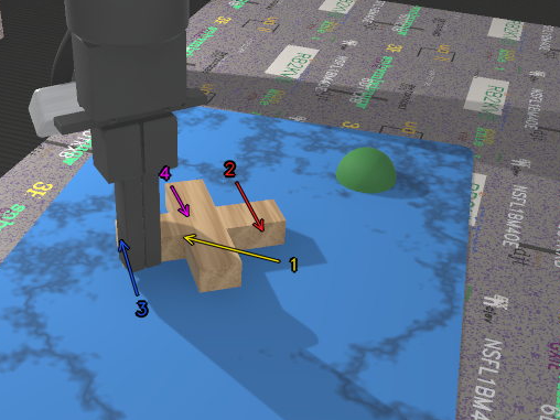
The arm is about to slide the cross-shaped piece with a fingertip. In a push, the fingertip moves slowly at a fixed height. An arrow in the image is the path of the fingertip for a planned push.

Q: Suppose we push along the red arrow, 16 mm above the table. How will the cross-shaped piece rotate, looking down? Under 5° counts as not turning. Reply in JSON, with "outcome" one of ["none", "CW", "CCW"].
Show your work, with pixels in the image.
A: The push goes from (236, 182) to (262, 229).
In the image, it goes mostly down.
The center of mass is at (200, 232). Projected to the push's height, it's at (200, 226).
The push's line passes right of the center of mass.
Pushing down, right of the center of mass, turns it clockwise.
Answer: {"outcome": "CW"}
